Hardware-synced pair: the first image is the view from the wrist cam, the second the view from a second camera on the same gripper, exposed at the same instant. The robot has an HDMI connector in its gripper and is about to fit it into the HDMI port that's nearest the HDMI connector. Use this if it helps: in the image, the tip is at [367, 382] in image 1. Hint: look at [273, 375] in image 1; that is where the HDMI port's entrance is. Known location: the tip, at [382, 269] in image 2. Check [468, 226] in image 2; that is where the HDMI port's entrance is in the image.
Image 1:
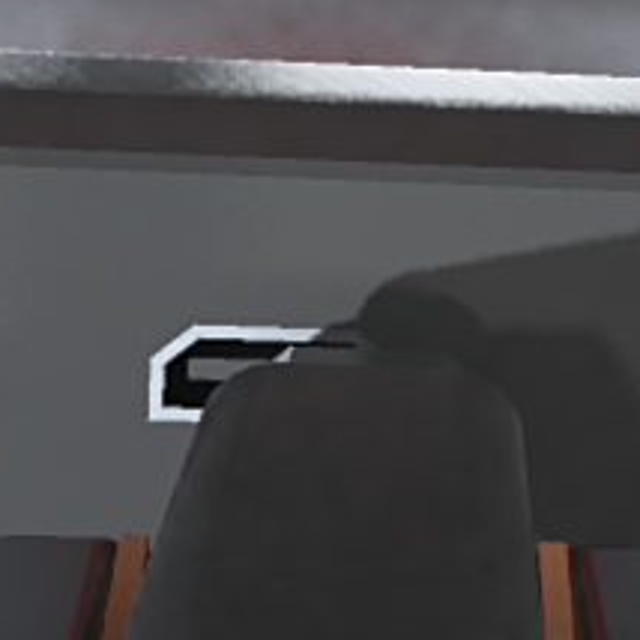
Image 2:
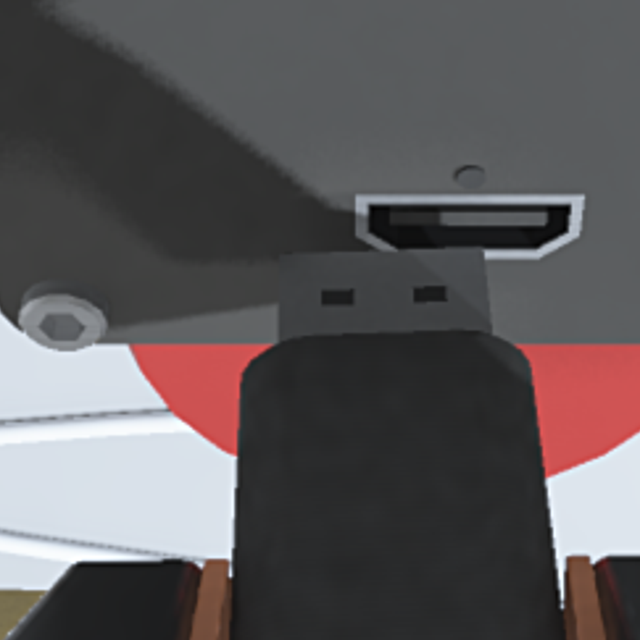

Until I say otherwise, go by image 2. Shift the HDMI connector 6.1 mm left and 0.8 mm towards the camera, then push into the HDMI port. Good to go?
Not yet. That move goes the wrong way. Swing the HDMI connector's tail end 2° left, pivoting on its tip. Shift the HDMI connector 6.1 mm right and 0.8 mm towards the camera. Then slide it straight in.
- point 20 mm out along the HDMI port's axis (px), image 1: [252, 508]
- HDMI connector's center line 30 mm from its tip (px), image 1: [340, 613]
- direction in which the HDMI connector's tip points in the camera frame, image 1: [-0.02, -0.11, 0.99]
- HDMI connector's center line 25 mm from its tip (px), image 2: [396, 598]
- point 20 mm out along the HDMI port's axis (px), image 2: [480, 467]
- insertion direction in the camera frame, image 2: [-0.02, -0.64, 0.77]
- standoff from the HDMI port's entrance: 3.2 mm
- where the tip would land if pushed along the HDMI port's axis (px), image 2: [382, 235]
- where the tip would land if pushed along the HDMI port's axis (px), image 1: [368, 364]

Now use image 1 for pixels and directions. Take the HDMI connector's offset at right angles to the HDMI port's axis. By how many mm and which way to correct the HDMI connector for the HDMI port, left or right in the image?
6.1 mm left

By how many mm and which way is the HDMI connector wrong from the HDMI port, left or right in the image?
6.1 mm right
